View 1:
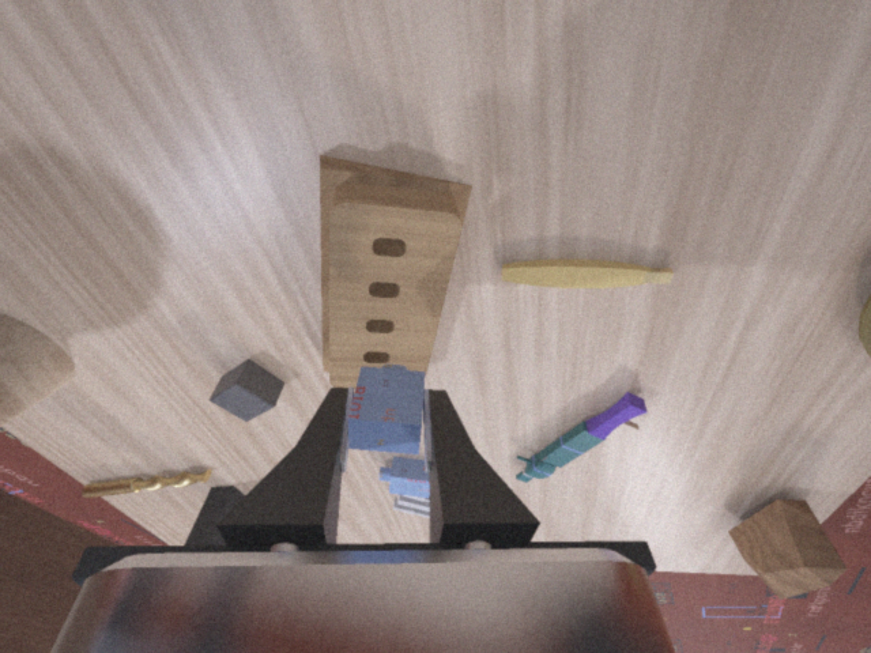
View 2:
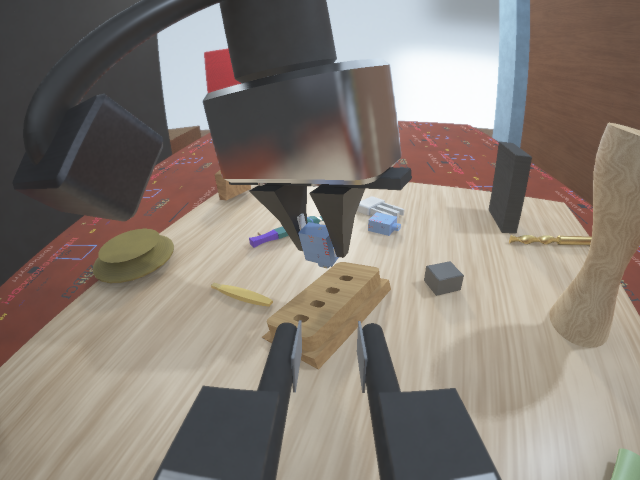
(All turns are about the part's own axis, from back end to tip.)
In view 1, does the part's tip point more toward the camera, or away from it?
Away
